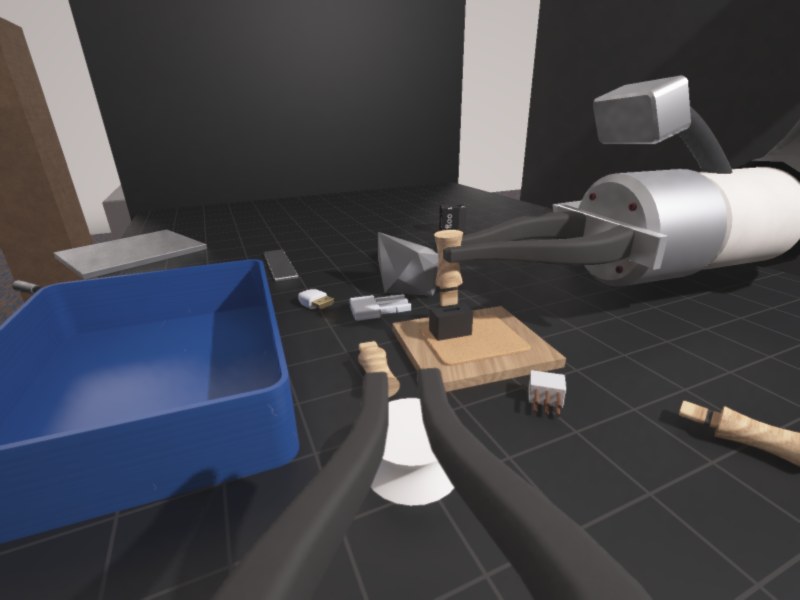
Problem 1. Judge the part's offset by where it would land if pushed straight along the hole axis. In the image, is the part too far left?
Yes
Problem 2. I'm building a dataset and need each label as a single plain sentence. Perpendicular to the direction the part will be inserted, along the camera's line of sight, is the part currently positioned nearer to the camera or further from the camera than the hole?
It is positioned further from the camera.
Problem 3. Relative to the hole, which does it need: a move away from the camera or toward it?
toward
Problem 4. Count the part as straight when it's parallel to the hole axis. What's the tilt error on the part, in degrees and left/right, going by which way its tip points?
2° right
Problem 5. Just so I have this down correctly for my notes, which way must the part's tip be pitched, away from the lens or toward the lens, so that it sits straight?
Toward
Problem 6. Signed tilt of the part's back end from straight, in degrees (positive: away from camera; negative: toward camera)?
-3°
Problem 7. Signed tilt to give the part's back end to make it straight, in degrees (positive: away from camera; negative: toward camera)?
+3°
